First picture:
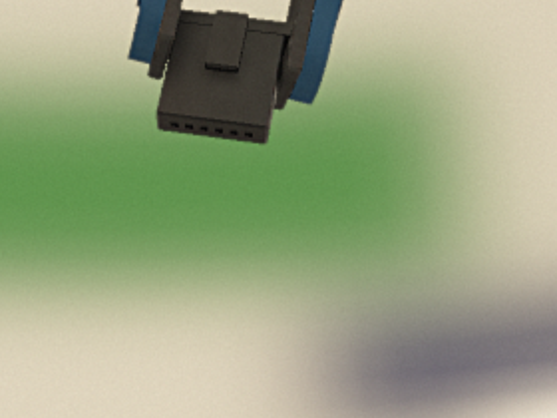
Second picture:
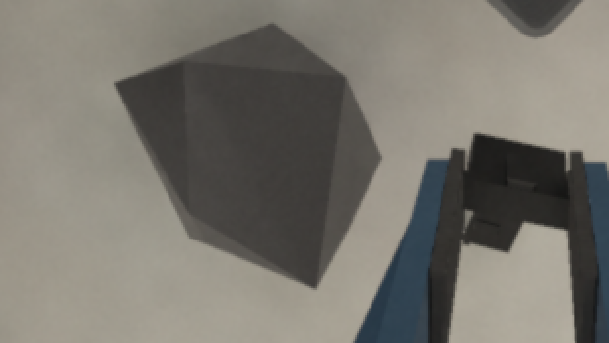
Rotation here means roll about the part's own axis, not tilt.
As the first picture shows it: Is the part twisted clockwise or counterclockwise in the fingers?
counterclockwise
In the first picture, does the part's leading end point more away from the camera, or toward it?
toward
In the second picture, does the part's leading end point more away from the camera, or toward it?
away
